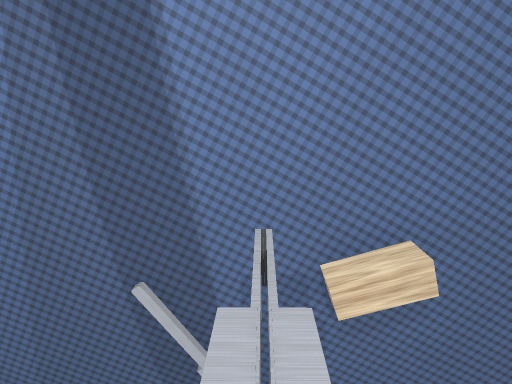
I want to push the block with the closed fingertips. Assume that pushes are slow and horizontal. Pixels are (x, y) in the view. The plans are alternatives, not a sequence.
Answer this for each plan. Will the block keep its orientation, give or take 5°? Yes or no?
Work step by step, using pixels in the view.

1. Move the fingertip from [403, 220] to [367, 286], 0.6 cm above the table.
Center of mass: [375, 279]
Looking along the push, its line passes 0.4 cm left of the center of mass.
The fingertip meets that side 37° from head-on, so it slides along it, and the force ends up left of the center of mass.
That turns it clockwise.
Answer: No

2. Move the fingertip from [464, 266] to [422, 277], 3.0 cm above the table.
Center of mass: [375, 279]
Looking along the push, its line passes 0.1 cm left of the center of mass.
That leaves almost no lever to turn it.
Answer: Yes
